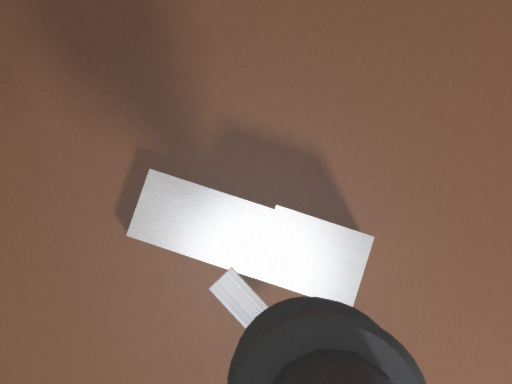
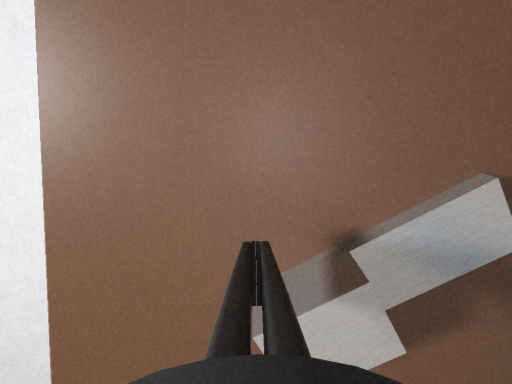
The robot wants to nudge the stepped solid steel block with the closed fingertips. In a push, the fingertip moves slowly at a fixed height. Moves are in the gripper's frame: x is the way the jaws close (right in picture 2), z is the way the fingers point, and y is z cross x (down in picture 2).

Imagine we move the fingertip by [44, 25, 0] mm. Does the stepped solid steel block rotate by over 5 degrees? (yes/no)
no
